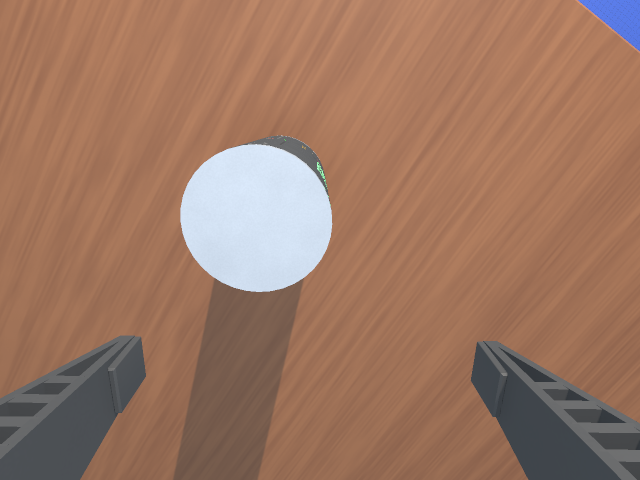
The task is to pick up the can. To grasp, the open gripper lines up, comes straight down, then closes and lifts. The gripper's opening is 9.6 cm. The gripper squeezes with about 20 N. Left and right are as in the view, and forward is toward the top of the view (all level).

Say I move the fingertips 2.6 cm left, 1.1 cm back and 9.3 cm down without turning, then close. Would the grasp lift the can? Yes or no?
No

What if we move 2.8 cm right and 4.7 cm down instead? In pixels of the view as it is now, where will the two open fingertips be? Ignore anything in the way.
(261, 288) and (495, 292)

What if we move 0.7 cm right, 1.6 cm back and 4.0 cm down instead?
(209, 331) and (446, 335)

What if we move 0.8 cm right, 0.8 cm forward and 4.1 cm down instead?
(208, 275) and (455, 280)

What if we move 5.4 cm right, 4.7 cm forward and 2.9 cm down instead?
(327, 179) and (614, 185)

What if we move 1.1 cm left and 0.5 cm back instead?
(110, 369) and (436, 374)

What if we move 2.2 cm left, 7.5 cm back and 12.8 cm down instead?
(208, 341) and (352, 343)

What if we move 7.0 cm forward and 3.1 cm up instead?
(1, 86) and (598, 103)

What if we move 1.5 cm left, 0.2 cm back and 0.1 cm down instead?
(95, 361) and (422, 366)
